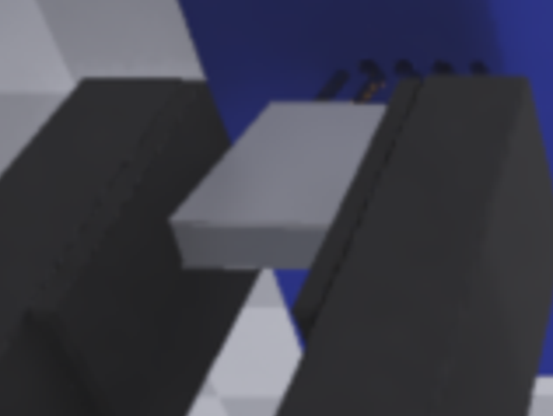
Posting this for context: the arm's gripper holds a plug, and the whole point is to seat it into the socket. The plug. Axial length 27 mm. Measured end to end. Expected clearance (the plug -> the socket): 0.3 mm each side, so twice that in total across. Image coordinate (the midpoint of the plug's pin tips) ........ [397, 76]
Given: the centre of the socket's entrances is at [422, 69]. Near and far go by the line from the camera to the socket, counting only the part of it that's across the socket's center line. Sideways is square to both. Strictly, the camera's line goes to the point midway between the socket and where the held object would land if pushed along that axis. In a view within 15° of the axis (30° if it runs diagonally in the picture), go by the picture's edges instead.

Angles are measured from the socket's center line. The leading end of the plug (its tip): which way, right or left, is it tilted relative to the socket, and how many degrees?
Right, 5°
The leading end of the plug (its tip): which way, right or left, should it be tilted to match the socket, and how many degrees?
Left, 5°
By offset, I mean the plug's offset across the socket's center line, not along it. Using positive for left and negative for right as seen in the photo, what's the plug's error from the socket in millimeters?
+1.7 mm
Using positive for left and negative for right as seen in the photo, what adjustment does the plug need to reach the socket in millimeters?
-1.7 mm
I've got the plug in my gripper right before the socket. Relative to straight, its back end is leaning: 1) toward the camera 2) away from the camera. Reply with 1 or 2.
1
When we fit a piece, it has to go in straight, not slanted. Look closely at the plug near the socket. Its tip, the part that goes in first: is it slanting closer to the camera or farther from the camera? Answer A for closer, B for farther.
B
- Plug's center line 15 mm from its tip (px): [333, 164]
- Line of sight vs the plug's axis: 37 deg
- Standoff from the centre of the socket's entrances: 1.7 mm
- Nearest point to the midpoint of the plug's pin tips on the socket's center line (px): [417, 80]
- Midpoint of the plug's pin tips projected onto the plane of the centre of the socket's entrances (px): [403, 65]
